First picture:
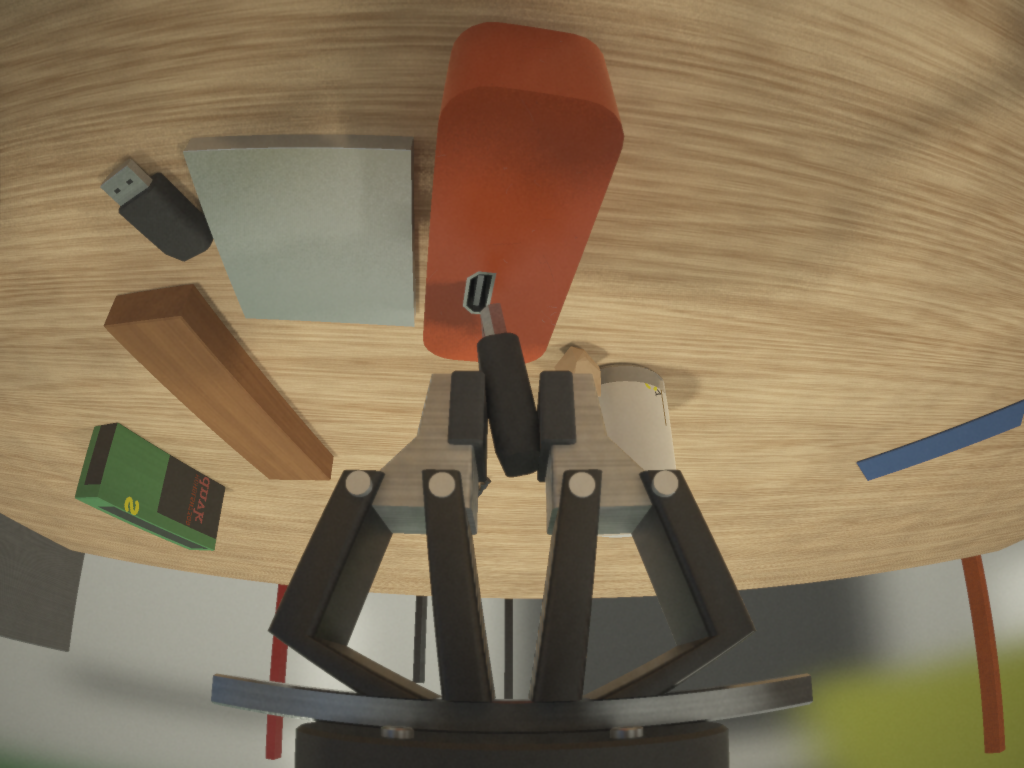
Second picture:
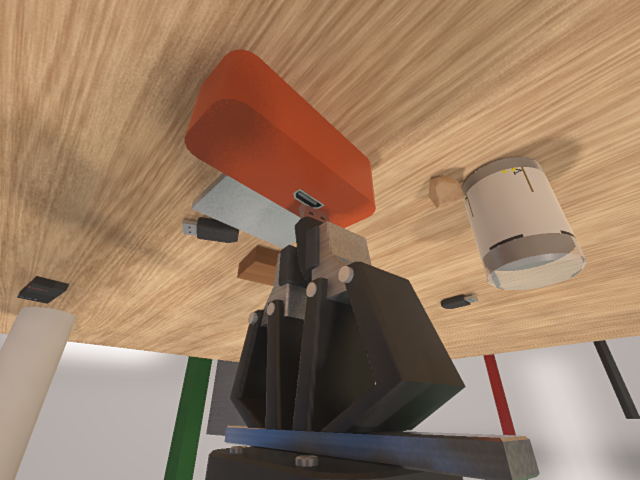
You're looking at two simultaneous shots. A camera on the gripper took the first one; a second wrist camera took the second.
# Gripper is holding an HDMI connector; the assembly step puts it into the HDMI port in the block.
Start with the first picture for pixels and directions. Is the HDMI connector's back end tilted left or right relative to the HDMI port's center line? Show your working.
Leading end at (490,321)
30 mm back along its center line: (517,440)
If it were straight, that would be at (487,442)
The difference has a component of 29.1 px right
At about 4.92 px/mm, that's 29.1 / 4.92 = 5.9 mm
Its back end leans asin(5.9 / 30) = 11° that way, so its leading end points left
So: Right
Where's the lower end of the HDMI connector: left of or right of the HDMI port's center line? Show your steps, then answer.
Leading end at (490,321), HDMI port at (478,293)
Gap along the axis ≈ 7.9 mm
Pushed straight in, it lands at (491,295)
Its miss has a component of 13.1 px right
Scale that way ≈ 4.23 px/mm
Offset = 13.1 / 4.23 = 3.1 mm
So: Right
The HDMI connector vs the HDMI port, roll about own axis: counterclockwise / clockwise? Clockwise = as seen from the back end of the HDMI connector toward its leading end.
Counterclockwise
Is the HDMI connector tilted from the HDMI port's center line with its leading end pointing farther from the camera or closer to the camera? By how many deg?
Closer, 1 degree
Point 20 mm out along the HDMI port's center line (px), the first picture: (475,365)
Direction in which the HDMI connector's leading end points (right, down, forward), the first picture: [-0.20, -0.86, 0.47]
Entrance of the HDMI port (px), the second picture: (307,200)
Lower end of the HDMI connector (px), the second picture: (312,211)
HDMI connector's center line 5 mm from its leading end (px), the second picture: (314,220)
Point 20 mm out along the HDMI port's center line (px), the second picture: (306,238)
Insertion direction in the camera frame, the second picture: [0.00, -0.87, 0.50]
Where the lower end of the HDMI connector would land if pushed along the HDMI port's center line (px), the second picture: (312,197)
